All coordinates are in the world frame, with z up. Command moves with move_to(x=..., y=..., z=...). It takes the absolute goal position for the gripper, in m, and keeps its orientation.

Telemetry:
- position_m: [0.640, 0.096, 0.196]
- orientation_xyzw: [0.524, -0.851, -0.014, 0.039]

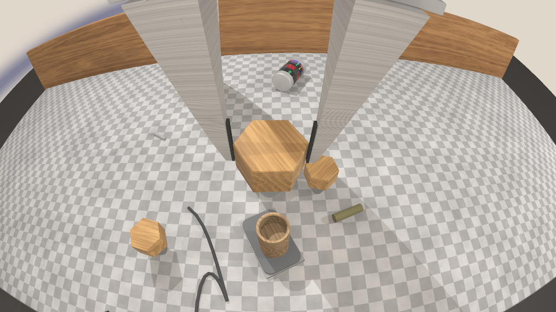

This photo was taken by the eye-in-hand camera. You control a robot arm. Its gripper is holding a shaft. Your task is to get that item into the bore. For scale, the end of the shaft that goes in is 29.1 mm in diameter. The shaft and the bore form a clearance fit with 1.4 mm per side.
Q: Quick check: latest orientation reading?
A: [0.524, -0.851, -0.014, 0.039]
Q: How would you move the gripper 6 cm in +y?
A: move_to(x=0.640, y=0.156, z=0.196)
